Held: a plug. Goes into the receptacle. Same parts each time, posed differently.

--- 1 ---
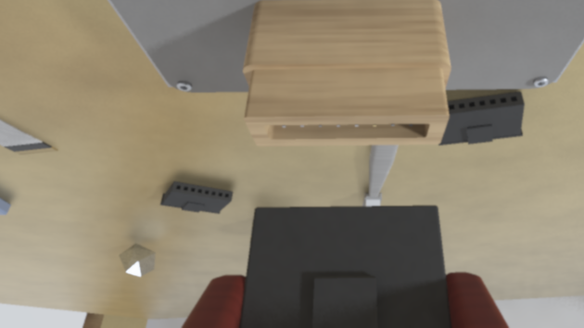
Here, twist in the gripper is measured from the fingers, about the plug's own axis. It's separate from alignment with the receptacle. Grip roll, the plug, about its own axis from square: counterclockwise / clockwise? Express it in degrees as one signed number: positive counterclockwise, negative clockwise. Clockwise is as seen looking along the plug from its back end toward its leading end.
0
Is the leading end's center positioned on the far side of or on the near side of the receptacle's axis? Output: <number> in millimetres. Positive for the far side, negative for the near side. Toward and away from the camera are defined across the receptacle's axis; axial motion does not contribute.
0.0
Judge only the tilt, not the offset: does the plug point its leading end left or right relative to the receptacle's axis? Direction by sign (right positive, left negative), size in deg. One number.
0
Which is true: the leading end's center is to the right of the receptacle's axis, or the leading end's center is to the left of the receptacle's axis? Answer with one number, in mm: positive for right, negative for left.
0.0
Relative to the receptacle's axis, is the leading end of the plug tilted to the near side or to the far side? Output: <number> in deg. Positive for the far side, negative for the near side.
0
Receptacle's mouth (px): (347, 131)
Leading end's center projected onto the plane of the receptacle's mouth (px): (347, 131)

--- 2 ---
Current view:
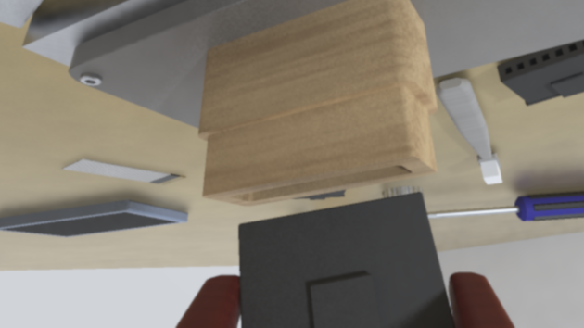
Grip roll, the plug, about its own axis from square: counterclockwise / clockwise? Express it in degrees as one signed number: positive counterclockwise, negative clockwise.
0
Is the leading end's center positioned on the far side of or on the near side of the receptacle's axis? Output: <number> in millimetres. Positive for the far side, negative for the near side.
+6.4
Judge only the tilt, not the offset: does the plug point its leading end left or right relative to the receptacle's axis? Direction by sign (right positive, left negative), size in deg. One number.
-6
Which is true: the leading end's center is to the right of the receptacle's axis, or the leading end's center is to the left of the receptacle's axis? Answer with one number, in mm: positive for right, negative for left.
+3.0
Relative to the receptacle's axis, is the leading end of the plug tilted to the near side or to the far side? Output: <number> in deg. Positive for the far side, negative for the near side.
+4
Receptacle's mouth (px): (316, 185)
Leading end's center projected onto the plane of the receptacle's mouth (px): (331, 191)

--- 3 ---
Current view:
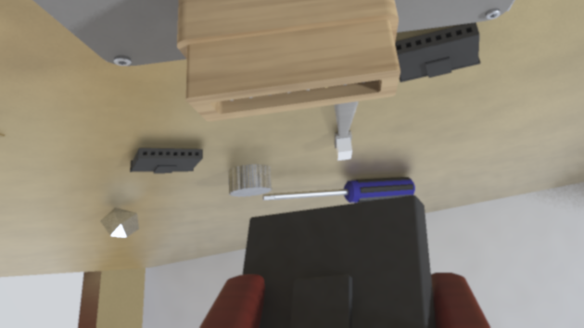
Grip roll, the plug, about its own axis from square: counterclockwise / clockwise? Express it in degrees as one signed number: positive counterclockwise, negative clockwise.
+21
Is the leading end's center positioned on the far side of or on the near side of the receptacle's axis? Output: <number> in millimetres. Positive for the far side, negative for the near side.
+3.2
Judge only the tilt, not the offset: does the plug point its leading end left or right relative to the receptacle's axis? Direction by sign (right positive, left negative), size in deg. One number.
+9
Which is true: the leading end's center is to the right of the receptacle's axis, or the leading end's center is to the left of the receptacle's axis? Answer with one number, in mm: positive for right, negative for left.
+4.7
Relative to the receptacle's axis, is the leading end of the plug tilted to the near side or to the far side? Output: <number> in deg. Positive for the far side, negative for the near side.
+9
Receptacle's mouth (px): (298, 97)
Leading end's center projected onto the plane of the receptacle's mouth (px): (320, 100)

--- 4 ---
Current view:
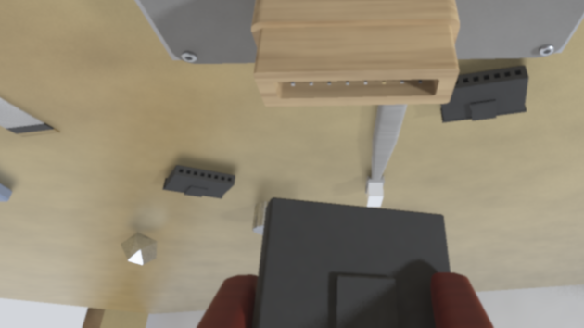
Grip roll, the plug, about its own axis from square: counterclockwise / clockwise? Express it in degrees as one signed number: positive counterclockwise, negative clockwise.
-20
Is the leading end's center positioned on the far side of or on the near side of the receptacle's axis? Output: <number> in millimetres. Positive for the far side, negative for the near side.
+5.5
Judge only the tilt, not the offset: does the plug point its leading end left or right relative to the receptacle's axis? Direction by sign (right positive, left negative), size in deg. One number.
+1
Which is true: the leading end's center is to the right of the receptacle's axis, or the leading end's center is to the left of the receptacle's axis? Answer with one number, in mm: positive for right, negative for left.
-0.2
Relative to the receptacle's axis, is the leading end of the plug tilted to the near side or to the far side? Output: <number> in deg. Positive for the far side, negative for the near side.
0
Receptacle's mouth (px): (356, 89)
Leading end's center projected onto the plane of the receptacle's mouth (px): (356, 101)

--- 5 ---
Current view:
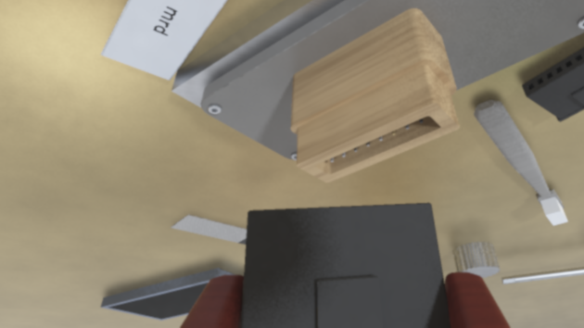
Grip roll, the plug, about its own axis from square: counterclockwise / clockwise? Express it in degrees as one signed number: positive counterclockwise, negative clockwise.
-8
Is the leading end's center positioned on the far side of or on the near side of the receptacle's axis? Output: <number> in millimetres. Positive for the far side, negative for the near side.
-16.6
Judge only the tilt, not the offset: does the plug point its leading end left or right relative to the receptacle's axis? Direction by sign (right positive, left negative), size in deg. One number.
0
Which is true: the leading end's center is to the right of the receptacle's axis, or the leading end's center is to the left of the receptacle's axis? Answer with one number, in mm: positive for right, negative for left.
-9.0
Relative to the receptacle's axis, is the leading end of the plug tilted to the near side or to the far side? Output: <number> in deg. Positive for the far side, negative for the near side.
-10
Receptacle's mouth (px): (375, 147)
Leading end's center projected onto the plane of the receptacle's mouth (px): (336, 114)

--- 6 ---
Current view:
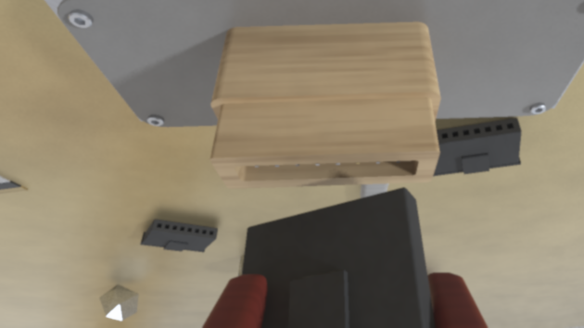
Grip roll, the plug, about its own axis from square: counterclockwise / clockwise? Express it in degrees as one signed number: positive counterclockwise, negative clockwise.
+24
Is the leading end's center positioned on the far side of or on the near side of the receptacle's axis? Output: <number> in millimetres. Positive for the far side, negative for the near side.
+6.4
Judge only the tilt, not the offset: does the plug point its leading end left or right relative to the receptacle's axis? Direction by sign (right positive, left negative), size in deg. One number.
-1
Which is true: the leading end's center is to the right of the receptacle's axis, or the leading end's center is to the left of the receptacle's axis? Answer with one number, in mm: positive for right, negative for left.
+0.4
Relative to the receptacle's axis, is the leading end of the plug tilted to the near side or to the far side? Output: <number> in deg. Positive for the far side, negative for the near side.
+3
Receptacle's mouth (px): (327, 171)
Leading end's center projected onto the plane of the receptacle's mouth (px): (329, 183)

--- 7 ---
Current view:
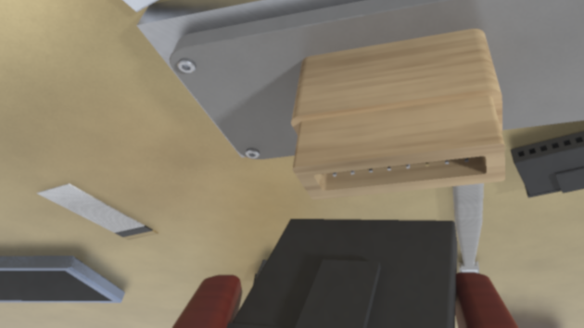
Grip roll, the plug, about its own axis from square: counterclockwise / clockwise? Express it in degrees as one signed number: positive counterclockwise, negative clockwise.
+10
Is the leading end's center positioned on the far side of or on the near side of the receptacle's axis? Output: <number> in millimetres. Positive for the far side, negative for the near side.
+8.0
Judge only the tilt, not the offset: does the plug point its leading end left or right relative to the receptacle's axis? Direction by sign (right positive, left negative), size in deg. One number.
+11
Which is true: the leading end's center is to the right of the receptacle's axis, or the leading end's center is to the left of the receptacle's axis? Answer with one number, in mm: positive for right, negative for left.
-6.4
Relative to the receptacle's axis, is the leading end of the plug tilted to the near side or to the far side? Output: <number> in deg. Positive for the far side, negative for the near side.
+24
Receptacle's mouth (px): (398, 174)
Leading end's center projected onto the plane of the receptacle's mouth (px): (370, 192)

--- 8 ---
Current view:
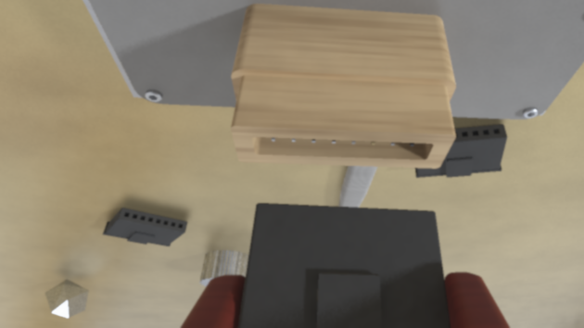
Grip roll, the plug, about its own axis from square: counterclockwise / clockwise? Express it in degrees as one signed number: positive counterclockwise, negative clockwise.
-9
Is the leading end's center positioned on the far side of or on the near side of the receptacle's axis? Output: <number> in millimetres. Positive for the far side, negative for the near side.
+7.9
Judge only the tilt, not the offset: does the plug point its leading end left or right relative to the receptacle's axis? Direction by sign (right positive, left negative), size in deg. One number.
0
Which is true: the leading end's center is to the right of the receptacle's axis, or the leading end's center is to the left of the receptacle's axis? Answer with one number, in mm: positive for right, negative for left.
+0.6
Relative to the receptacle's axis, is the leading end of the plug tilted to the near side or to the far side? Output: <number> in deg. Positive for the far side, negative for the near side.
+1
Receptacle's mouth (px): (343, 149)
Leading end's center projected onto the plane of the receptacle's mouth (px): (346, 166)
